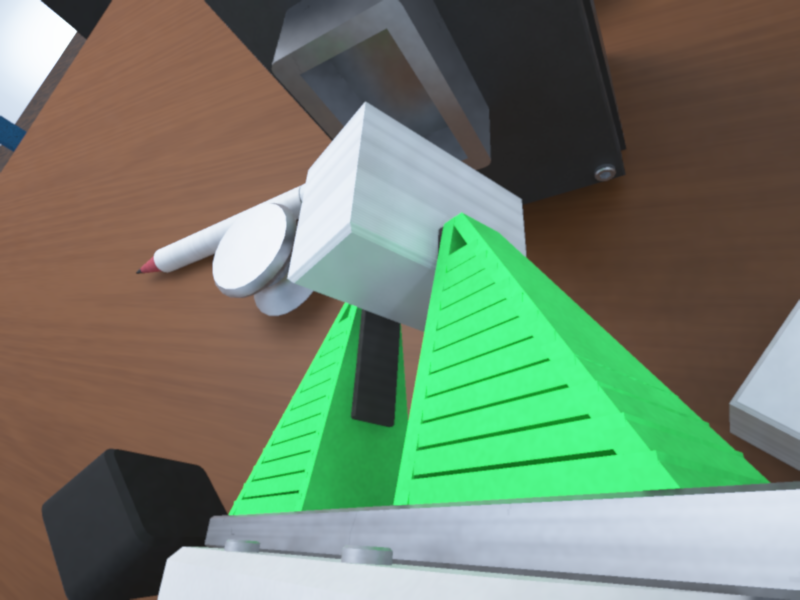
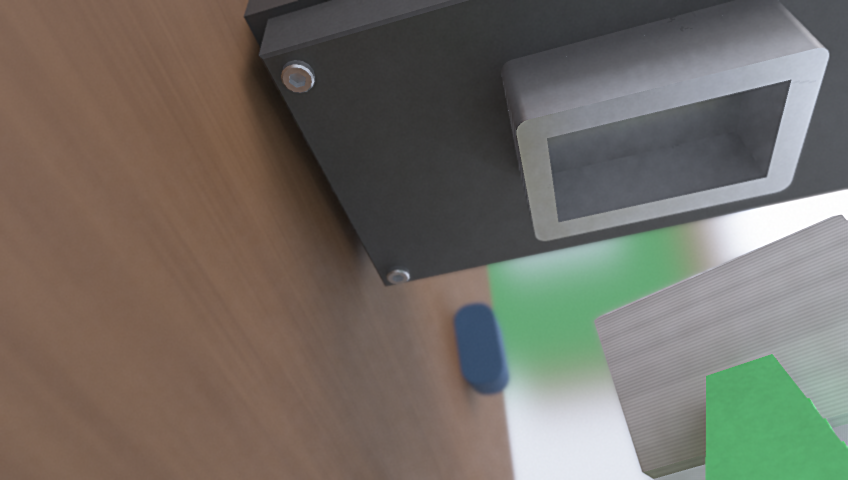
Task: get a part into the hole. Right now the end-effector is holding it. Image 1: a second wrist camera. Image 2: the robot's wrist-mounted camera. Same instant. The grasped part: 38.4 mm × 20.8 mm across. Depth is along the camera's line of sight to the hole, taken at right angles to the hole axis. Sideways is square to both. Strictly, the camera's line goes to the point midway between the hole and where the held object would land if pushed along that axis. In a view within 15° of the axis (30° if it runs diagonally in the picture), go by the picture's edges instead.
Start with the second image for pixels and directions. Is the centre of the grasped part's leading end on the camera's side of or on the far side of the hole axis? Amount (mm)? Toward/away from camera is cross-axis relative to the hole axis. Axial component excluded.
10 mm to the far side
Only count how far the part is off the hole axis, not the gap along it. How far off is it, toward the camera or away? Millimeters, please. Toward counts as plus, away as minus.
-10 mm
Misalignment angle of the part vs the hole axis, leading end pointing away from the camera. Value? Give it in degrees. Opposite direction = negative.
-1
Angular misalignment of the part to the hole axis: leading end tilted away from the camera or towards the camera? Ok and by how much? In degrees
1° towards
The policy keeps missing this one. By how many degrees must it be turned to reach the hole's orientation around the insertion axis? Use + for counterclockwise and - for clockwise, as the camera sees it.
-23°
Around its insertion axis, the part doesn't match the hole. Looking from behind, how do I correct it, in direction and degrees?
Clockwise by 23°
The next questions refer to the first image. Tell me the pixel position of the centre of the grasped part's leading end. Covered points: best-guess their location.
[417, 181]
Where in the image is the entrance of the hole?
[390, 119]
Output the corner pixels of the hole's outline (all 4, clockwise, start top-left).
[299, 74], [386, 28], [468, 158], [393, 184]
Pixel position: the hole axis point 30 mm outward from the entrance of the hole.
[381, 221]
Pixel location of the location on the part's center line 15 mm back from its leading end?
[414, 241]
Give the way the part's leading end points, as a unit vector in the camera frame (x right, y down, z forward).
[0.05, -0.87, 0.49]
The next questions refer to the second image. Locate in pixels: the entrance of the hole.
[662, 158]
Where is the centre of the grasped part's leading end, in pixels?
[723, 295]
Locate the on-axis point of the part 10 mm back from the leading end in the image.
[750, 347]
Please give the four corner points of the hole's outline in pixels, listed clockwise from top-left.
[546, 138], [791, 79], [766, 177], [558, 222]
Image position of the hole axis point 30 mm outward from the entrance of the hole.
[728, 290]
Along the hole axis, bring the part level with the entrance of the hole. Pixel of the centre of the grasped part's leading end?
[672, 192]
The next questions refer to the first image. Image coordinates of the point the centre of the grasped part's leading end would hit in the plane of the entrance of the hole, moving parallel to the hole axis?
[421, 96]
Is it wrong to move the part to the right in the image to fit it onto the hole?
Yes
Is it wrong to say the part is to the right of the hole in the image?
No
